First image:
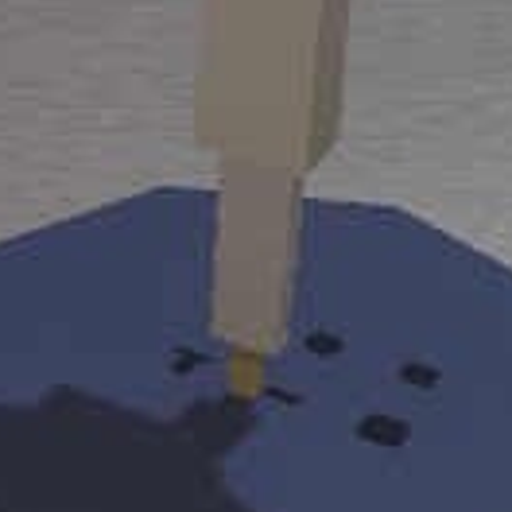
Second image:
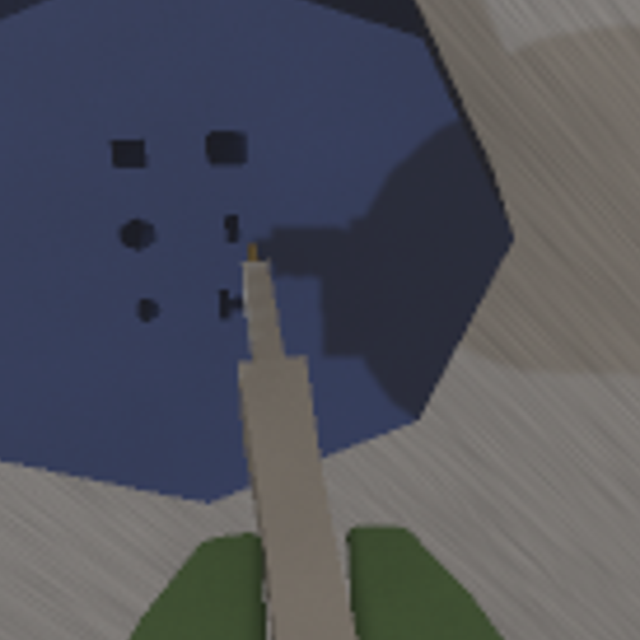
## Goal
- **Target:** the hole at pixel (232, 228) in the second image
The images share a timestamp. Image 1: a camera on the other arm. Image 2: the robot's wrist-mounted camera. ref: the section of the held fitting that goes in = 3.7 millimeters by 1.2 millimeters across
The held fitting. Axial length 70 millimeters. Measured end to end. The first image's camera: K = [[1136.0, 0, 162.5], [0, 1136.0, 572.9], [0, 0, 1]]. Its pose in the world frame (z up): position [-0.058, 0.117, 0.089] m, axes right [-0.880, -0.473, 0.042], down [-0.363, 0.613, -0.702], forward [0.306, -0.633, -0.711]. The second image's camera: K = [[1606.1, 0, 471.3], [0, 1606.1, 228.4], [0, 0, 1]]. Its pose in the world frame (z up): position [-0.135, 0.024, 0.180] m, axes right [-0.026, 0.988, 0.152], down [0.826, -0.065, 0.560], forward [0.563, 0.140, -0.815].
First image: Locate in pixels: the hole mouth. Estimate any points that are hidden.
(282, 395)
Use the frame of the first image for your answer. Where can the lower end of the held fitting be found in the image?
(244, 393)
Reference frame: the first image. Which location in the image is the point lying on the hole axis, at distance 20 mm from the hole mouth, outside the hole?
(307, 222)
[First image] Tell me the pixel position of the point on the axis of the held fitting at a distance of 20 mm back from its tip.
(258, 224)
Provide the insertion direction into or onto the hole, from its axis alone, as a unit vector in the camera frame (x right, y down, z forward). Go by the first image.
[-0.04, 0.70, 0.71]
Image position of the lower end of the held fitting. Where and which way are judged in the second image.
(251, 252)
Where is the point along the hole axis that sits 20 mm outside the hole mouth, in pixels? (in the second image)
(237, 329)
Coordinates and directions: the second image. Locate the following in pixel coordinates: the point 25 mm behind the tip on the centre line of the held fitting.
(271, 381)
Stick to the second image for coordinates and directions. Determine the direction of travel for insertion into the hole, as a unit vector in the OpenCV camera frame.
[-0.15, -0.56, 0.81]
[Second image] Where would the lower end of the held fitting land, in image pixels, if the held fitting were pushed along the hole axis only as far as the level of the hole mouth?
(251, 251)
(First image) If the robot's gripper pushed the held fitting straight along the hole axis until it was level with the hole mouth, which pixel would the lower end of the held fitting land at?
(244, 395)
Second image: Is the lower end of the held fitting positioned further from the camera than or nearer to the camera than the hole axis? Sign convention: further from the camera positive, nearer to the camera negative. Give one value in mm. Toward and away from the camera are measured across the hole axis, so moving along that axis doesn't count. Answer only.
3.5
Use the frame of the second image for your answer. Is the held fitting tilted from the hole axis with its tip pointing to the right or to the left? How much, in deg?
Left, 3°
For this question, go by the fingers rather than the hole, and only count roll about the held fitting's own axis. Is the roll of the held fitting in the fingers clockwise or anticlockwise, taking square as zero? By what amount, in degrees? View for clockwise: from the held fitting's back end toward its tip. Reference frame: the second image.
Hard to tell from this view: somewhere between 32° clockwise and 4° anticlockwise. I'd look again from closer, or from another side.
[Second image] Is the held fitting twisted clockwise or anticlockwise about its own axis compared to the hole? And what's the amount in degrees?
Can't tell exactly from this view: probably between 21° clockwise and 15° anticlockwise. A closer look or another angle would help.
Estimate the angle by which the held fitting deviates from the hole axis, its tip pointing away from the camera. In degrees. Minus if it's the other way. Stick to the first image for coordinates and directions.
2
